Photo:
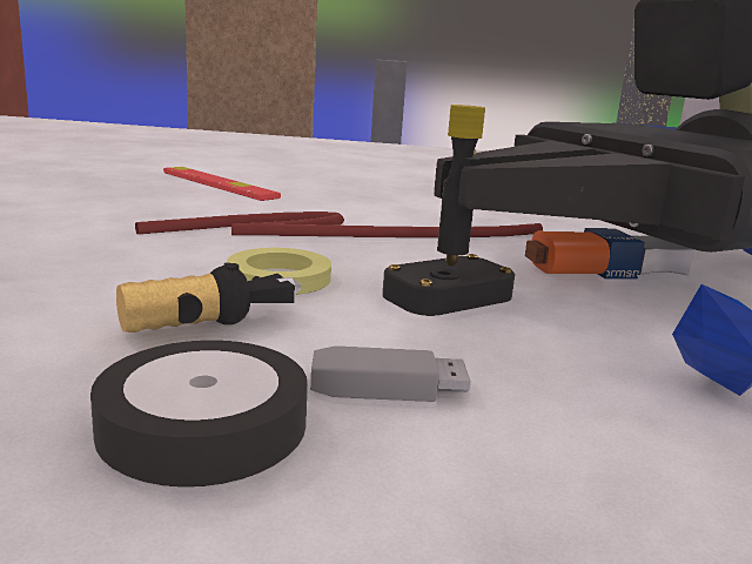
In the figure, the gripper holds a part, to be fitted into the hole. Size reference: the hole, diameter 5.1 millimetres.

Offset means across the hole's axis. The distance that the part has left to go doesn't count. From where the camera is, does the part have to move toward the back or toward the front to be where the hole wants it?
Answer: front
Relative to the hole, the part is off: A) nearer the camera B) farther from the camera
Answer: B
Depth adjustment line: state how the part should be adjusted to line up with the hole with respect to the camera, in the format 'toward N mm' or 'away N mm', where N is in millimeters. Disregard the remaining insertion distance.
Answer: toward 5.3 mm
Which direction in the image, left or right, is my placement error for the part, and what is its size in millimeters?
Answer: Right, 2.3 mm
